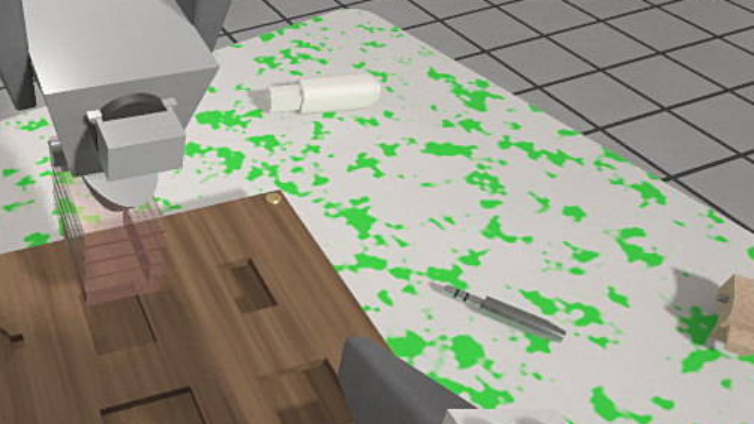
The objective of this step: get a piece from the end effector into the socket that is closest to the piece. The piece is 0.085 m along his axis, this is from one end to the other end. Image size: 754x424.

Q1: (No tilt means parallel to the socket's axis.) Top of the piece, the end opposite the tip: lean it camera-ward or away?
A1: Away

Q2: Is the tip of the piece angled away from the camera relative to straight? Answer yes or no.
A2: yes

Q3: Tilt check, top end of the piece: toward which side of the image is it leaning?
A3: Right

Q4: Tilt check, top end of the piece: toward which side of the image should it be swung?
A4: Left

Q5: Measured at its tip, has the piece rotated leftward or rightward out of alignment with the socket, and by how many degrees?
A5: Leftward, 3°

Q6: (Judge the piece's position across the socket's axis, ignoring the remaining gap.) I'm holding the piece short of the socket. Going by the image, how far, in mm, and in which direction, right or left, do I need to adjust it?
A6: 2.6 mm, right

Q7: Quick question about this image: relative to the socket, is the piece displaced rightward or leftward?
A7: It's displaced leftward.

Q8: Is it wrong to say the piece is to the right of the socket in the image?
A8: Yes
